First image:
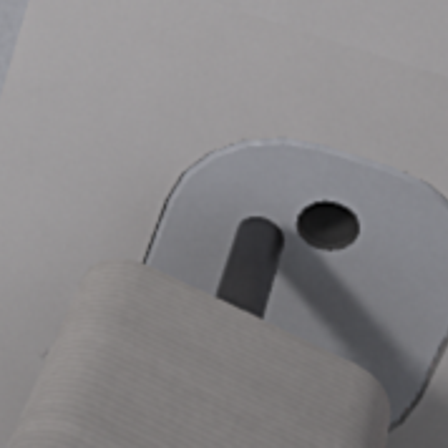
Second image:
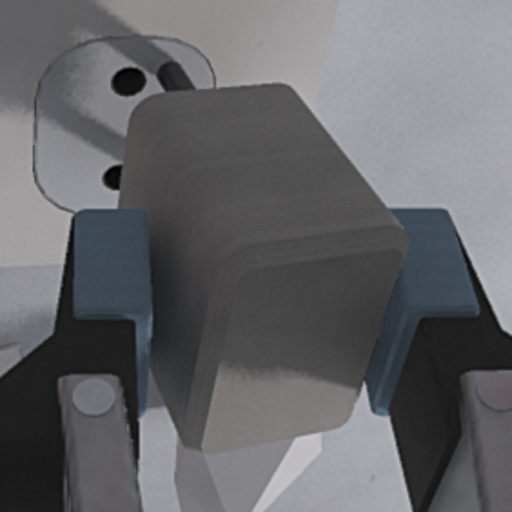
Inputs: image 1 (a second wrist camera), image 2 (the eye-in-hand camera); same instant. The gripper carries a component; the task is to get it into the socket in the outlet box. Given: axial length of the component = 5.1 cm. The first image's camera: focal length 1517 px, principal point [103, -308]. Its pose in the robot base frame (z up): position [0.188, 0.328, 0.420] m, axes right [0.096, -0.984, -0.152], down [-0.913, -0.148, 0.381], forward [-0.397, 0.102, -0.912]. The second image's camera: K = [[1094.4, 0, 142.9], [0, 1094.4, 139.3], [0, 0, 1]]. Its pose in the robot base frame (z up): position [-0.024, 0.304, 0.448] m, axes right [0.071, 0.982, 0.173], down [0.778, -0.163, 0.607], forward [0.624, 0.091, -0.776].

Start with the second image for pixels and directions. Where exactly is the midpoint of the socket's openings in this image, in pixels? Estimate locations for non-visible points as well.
[123, 131]
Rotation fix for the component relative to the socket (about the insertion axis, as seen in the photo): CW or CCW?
CCW
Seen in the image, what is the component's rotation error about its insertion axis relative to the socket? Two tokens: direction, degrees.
clockwise 2
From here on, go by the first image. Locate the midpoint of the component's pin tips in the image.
[228, 304]
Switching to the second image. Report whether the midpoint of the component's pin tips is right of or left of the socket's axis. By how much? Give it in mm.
6.1 mm right
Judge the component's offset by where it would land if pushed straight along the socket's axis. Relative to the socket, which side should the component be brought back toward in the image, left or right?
Left
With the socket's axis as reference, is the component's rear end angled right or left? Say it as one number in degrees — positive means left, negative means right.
-9
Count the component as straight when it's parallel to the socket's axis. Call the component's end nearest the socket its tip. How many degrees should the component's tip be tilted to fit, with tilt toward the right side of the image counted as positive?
9°
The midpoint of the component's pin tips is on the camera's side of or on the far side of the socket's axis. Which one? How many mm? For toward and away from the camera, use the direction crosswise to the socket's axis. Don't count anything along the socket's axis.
0.2 mm to the camera's side
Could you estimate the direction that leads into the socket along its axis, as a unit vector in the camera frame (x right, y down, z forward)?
[-0.17, -0.61, 0.78]
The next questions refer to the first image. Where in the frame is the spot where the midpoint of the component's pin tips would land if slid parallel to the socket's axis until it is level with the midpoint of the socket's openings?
[228, 298]
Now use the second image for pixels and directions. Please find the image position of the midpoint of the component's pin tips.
[160, 122]
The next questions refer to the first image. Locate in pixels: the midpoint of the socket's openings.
[295, 301]
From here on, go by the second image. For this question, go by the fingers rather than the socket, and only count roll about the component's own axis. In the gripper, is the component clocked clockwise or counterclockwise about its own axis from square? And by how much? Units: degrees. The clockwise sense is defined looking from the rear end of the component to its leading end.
5° clockwise
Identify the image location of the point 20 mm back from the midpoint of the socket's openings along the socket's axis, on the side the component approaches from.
[145, 214]
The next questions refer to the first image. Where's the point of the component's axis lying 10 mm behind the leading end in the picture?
[202, 387]
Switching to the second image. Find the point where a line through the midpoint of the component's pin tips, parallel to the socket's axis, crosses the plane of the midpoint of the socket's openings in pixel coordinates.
[160, 119]
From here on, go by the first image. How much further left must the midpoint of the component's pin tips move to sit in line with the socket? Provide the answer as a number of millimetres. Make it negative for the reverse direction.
-6.0
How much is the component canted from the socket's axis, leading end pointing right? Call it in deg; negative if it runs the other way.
9
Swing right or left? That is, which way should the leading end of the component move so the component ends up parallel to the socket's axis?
left
